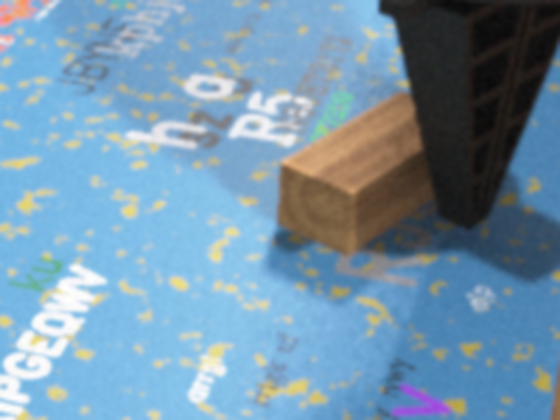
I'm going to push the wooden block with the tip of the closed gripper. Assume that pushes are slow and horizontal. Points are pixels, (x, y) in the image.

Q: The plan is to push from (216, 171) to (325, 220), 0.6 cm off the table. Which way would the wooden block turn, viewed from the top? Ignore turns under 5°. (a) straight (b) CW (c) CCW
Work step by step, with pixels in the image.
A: In the image, it goes mostly right.
The center of mass is at (375, 169). Projected to the push's height, it's at (374, 185).
The push's line passes below the center of mass.
Pushing right, below the center of mass, turns it counterclockwise.
Answer: c
